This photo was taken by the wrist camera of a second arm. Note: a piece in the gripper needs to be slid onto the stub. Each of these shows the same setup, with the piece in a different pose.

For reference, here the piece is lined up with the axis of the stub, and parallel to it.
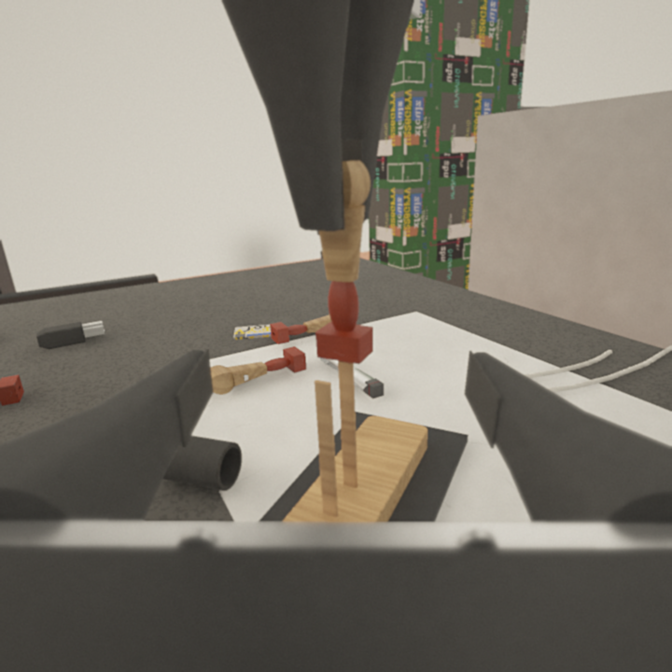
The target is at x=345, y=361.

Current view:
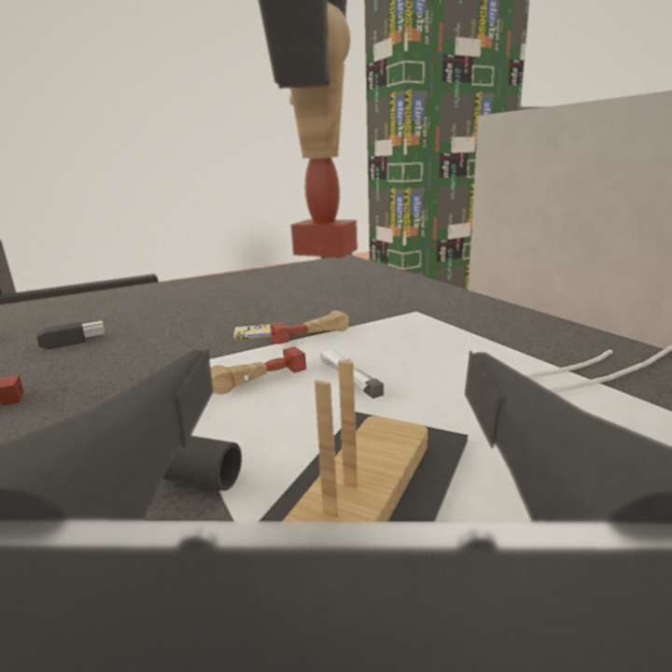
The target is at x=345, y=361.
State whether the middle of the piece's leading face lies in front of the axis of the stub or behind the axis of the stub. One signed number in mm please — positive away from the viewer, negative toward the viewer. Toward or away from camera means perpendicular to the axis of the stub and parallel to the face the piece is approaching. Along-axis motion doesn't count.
-8.5
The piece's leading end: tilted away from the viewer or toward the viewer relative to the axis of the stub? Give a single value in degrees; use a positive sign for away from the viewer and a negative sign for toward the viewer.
+1
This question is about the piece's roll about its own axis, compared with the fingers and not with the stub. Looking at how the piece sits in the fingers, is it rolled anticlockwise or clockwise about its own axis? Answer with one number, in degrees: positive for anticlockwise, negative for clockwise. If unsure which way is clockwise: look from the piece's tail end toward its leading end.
-15
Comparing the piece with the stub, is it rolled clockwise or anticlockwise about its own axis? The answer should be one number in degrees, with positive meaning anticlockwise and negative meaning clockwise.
+2

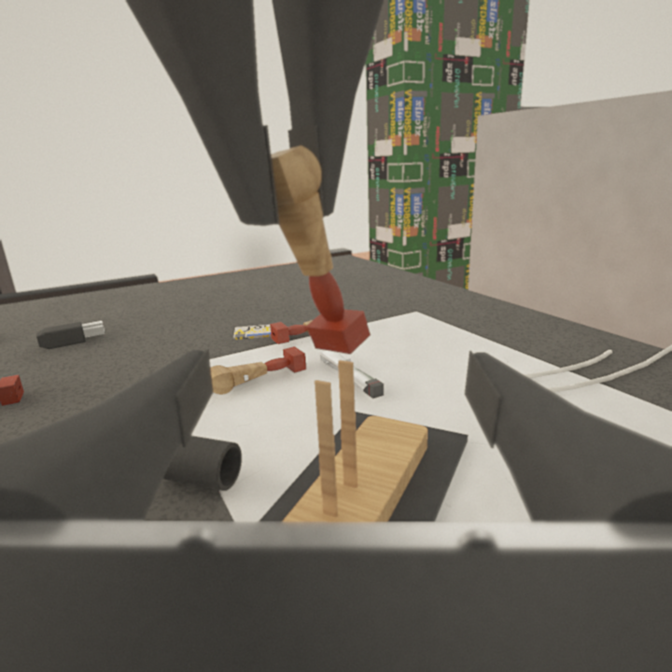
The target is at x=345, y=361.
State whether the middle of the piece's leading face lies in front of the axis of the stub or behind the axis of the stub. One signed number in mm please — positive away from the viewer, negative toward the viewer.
-1.9
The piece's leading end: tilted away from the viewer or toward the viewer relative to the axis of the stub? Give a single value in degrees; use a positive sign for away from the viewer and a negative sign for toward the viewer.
+8
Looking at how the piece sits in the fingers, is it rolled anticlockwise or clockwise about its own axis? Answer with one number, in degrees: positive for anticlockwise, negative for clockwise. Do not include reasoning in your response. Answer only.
+8
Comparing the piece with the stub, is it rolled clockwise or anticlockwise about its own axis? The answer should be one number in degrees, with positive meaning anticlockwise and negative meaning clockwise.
-14

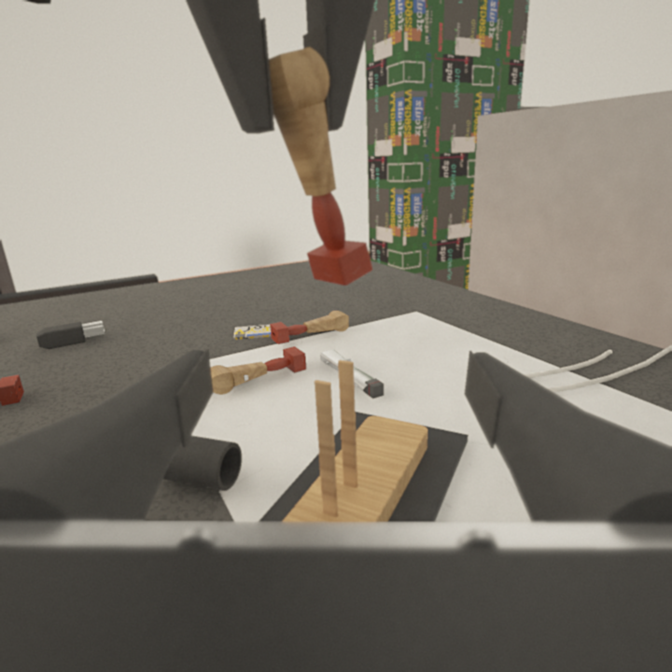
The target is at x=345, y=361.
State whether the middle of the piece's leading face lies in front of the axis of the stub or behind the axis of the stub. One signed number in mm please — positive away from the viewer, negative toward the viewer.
-1.8
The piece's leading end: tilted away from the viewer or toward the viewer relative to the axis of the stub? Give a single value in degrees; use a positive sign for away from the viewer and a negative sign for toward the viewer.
+8
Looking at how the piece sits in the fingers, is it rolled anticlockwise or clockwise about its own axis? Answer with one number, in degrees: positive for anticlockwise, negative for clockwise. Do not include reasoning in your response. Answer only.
+12
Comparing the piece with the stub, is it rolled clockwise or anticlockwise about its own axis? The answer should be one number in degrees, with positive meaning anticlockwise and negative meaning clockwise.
-24

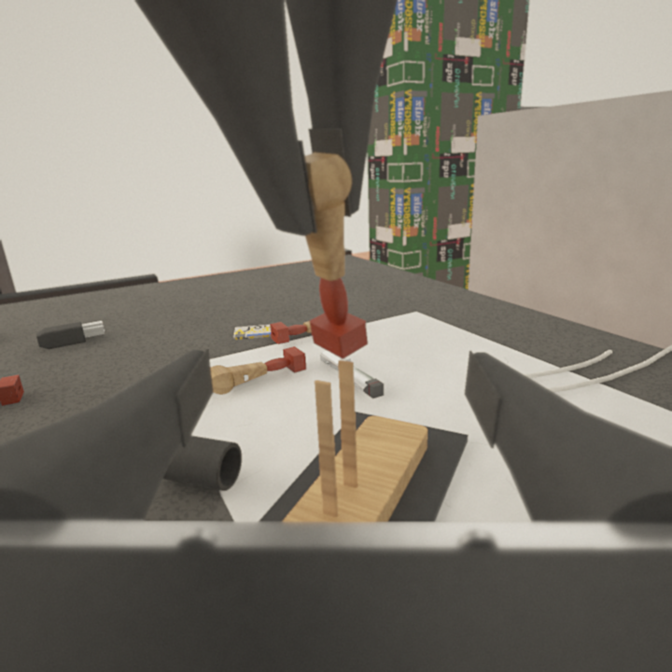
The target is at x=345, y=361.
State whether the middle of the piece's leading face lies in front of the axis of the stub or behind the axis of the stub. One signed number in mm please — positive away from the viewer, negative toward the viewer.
+3.1
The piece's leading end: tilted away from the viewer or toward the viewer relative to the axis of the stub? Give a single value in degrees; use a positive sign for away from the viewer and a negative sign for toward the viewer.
+11
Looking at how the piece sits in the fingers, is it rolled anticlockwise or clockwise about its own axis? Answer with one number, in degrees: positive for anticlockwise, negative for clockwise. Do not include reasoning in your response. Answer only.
-6
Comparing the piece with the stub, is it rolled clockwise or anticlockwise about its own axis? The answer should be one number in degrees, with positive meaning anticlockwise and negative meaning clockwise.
-24

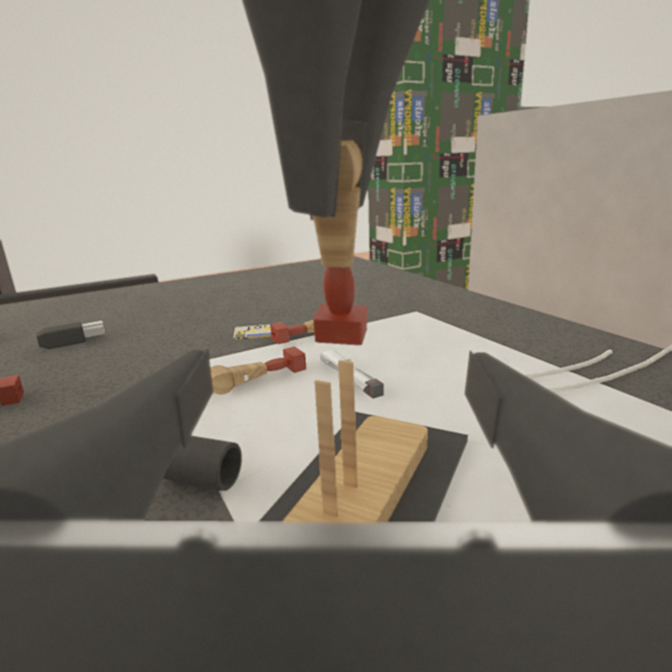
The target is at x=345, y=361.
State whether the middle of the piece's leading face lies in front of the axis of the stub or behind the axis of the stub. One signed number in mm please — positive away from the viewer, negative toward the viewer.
+3.1
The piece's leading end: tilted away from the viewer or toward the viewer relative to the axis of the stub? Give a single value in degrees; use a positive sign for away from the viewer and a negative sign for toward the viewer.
+9
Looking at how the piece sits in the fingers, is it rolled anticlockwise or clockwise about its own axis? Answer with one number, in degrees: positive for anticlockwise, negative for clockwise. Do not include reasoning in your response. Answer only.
+14
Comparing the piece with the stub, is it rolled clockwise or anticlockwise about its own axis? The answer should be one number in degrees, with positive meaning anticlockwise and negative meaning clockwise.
+14
